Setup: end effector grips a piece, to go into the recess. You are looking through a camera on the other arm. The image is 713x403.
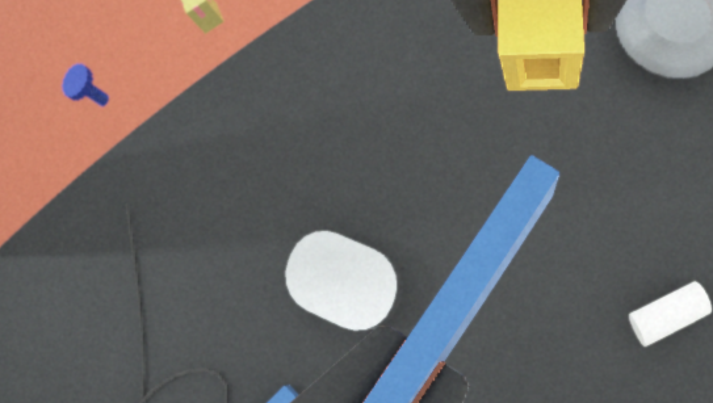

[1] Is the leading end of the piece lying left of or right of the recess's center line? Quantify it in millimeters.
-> Left, 0.4 mm

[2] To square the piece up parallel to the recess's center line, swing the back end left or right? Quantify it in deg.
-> Right, 33 degrees

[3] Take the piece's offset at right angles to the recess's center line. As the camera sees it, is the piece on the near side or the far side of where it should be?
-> the near side

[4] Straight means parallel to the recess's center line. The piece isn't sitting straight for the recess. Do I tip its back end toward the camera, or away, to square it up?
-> Away

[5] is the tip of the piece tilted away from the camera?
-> yes

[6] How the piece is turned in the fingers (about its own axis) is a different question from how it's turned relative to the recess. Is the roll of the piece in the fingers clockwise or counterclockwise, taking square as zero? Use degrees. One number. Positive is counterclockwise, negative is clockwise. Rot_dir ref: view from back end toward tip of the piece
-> 0
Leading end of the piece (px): (543, 175)
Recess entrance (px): (542, 73)
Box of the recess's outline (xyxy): [522, 60, 560, 85]
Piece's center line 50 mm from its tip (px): (415, 368)
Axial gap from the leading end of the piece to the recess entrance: 27.1 mm
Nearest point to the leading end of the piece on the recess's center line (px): (545, 181)
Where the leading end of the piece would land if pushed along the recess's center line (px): (539, 58)
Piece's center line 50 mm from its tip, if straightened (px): (550, 400)
